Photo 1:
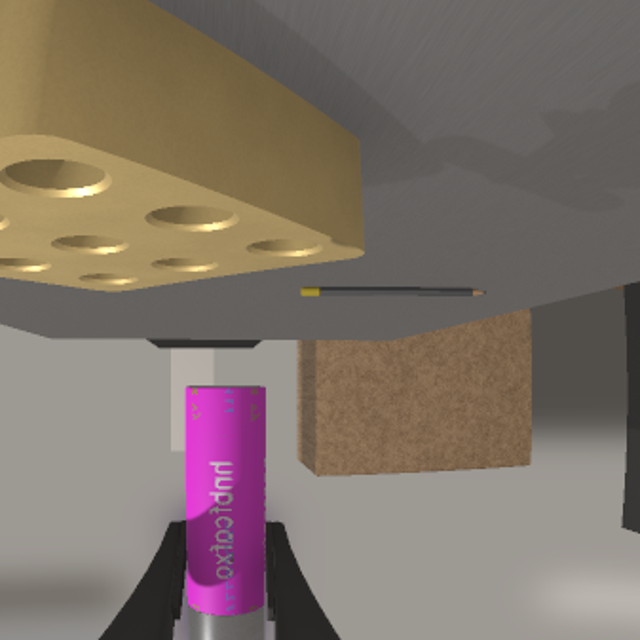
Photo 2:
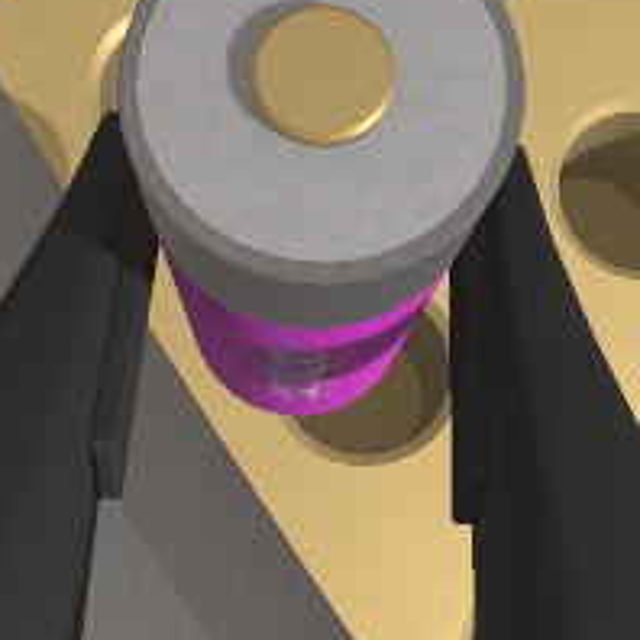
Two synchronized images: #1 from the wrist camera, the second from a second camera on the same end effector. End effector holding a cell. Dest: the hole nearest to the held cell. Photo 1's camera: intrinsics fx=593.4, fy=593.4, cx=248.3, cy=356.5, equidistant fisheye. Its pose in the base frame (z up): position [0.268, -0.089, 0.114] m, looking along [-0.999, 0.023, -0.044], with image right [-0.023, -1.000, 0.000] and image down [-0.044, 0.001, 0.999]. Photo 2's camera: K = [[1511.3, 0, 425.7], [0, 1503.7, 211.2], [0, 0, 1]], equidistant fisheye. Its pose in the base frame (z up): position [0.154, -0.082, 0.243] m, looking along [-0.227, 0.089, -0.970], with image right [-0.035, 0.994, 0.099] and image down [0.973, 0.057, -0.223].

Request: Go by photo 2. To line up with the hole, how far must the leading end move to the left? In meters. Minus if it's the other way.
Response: -0.0081
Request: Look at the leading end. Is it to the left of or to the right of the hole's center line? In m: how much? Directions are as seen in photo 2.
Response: left, 0.0081 m
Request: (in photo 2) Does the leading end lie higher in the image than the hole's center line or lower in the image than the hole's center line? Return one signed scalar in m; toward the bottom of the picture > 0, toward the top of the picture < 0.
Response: -0.0001
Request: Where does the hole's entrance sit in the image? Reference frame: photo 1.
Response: x=191, y=219
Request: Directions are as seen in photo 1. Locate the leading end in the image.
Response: x=225, y=386
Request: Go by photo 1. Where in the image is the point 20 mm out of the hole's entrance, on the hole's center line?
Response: x=190, y=303
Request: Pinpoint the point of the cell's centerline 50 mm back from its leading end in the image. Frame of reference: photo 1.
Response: x=226, y=597
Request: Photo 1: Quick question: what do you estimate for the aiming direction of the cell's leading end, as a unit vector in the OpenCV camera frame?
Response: [0.00, -1.00, 0.04]
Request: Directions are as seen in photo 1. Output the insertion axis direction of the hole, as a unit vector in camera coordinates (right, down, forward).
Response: [0.00, -1.00, 0.04]
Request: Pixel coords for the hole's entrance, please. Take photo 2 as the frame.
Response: x=364, y=368
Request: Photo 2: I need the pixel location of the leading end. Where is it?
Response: x=297, y=311
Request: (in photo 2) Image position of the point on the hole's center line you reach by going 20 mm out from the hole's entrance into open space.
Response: x=376, y=343
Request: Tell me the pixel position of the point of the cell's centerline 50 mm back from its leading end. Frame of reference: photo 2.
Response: x=312, y=165
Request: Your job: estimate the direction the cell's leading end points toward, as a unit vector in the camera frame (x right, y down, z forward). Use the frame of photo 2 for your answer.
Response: [-0.10, 0.22, 0.97]
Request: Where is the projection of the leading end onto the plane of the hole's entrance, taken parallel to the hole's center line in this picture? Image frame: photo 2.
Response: x=292, y=366
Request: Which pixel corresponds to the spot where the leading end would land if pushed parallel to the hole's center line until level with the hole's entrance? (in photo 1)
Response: x=226, y=218
